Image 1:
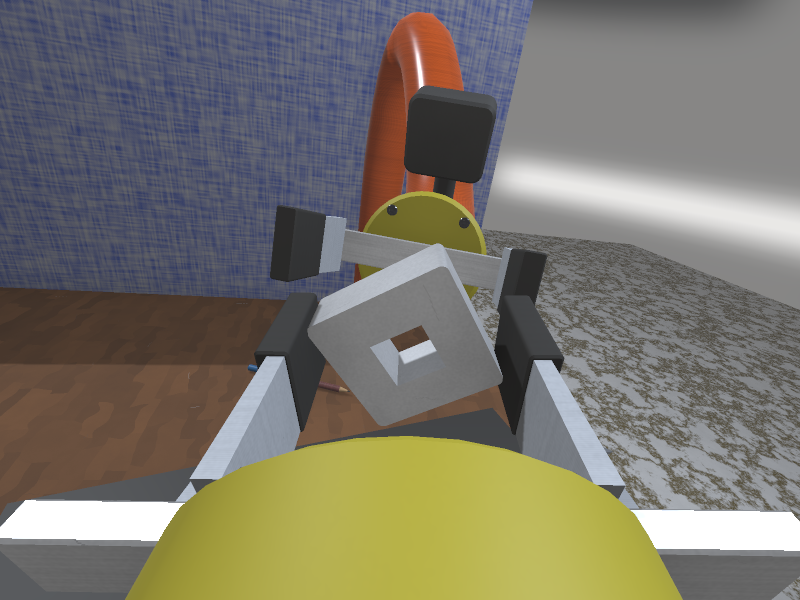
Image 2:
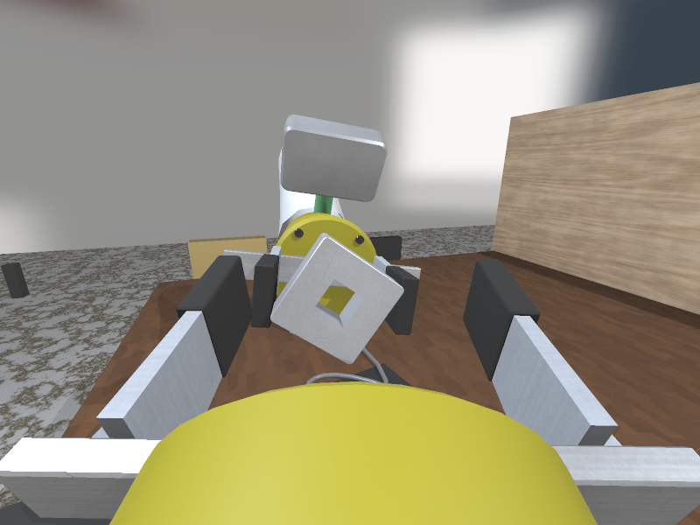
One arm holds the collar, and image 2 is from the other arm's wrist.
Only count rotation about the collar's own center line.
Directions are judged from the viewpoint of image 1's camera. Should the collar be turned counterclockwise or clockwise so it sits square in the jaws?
Clockwise
